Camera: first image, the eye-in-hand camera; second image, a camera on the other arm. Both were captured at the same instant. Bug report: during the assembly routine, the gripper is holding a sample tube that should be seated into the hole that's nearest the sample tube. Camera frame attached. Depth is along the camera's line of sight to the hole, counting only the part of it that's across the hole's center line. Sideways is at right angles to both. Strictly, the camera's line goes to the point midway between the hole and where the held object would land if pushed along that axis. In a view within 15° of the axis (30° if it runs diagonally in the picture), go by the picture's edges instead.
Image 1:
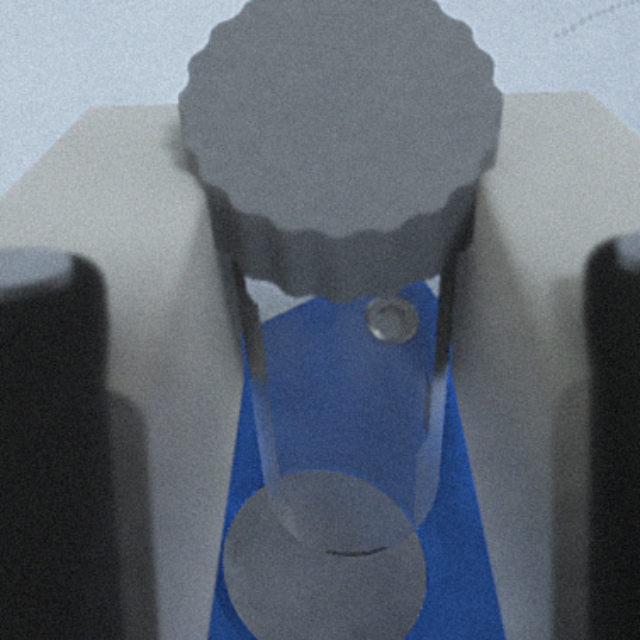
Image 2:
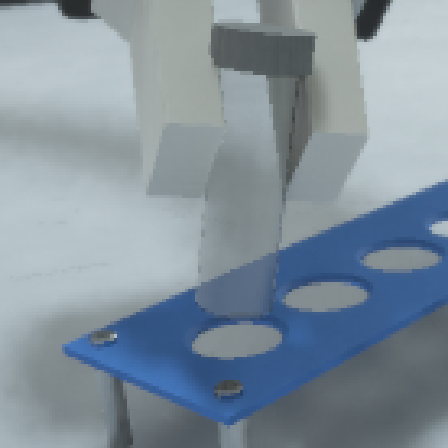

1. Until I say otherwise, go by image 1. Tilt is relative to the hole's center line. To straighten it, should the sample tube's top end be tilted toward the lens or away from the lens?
Away from the lens, 5 degrees.
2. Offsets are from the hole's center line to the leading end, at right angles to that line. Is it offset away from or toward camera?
Away
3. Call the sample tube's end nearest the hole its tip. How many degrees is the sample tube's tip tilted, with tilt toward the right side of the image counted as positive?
10°
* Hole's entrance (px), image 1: (328, 559)
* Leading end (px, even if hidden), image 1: (351, 476)
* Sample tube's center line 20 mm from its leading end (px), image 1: (347, 355)
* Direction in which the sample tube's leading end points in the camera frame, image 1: [0.03, 0.58, 0.81]
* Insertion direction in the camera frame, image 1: [-0.16, 0.58, 0.80]
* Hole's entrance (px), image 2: (236, 334)
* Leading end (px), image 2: (233, 307)
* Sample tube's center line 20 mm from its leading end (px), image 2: (244, 196)
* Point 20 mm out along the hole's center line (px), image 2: (226, 229)
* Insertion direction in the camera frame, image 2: [0.03, 0.91, 0.42]
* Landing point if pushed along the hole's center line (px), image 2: (237, 344)
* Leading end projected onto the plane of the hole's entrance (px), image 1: (336, 511)
